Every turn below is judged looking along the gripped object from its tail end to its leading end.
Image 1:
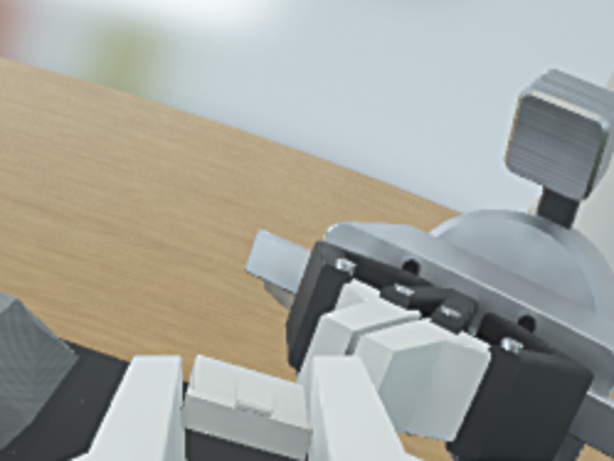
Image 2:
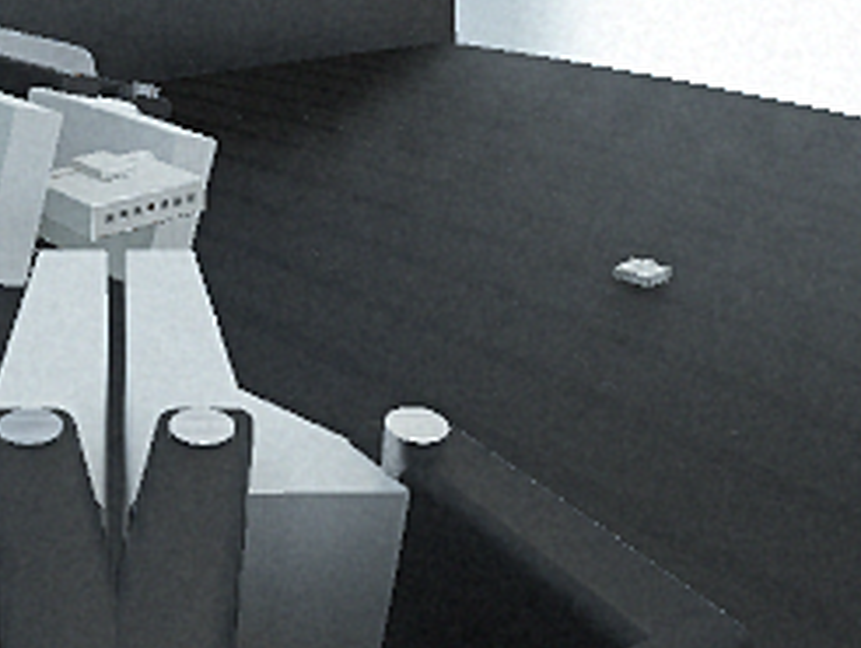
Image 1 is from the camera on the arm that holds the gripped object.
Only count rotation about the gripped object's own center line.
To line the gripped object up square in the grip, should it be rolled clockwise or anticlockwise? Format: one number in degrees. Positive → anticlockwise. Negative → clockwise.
18
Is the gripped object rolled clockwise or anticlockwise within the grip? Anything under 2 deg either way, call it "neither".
clockwise
